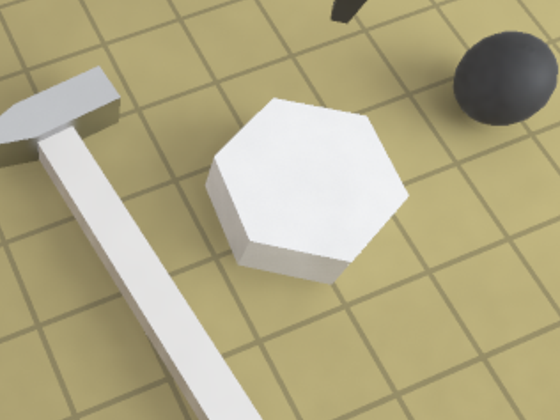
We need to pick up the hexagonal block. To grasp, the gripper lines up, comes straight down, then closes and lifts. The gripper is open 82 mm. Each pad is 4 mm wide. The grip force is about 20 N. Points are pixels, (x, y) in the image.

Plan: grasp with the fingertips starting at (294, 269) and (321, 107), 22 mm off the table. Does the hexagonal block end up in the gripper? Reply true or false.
true
